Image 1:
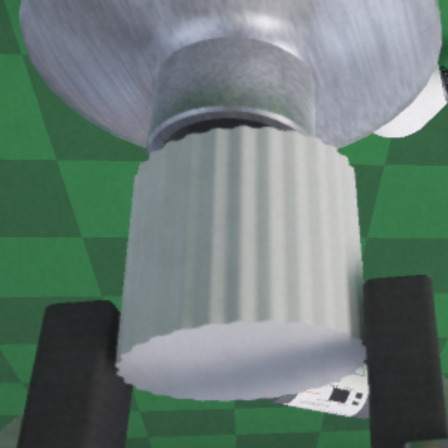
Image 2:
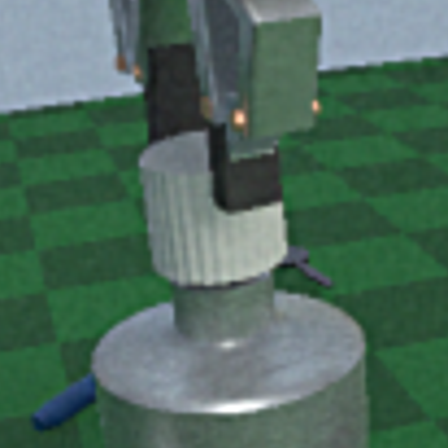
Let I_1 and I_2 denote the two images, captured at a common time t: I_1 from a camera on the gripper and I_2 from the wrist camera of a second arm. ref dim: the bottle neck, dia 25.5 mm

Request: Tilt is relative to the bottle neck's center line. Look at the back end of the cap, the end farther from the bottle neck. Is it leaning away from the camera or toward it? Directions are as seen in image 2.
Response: Toward it
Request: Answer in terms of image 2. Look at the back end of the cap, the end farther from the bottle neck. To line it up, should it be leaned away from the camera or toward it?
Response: Away
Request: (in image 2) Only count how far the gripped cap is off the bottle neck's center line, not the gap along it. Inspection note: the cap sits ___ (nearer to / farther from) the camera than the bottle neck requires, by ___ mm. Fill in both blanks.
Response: Nearer to, 3 mm
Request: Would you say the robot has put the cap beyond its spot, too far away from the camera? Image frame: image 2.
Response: No
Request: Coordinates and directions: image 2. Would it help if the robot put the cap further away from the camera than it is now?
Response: Yes
